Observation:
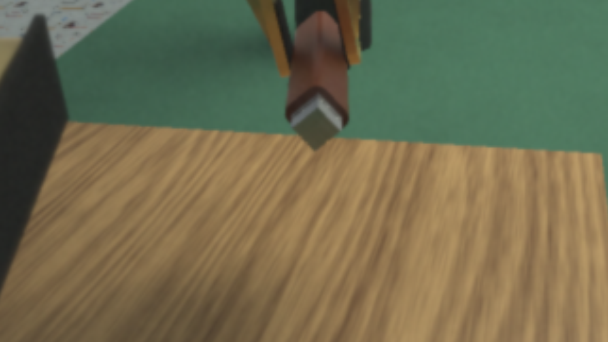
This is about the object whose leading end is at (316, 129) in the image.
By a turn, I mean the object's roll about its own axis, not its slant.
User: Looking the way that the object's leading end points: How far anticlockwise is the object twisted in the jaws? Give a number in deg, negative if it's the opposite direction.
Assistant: -29
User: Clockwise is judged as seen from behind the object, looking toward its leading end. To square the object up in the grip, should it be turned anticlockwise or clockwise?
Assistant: anticlockwise
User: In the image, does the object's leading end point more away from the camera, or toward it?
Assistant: toward
